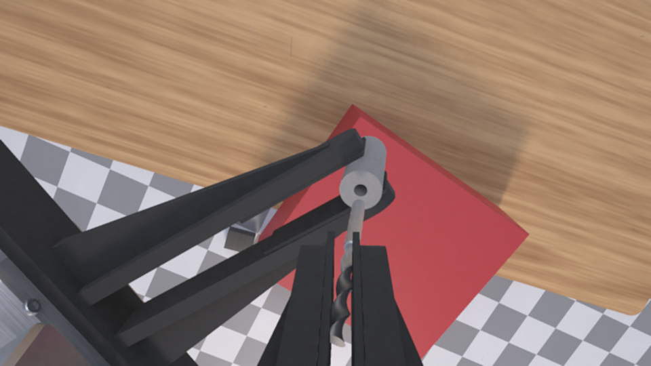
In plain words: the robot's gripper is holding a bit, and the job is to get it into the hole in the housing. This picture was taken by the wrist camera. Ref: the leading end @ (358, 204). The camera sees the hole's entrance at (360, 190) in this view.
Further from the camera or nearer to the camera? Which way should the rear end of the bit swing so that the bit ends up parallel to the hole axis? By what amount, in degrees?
5° further

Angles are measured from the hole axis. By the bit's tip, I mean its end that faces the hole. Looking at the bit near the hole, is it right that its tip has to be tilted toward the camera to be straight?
Yes

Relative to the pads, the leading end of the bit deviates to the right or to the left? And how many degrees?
5° right

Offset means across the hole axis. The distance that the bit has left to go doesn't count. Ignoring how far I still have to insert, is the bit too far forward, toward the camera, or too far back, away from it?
It's too far back.

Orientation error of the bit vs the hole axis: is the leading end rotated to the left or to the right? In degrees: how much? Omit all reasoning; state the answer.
1° left
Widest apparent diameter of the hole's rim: 14 px
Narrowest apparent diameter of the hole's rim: 12 px
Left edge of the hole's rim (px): (354, 188)
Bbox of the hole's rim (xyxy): [353, 184, 367, 196]
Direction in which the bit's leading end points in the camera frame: [0.12, -0.33, 0.94]
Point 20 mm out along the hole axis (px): (352, 229)
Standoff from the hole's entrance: 4.4 mm
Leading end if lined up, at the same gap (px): (359, 198)
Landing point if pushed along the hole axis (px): (360, 197)
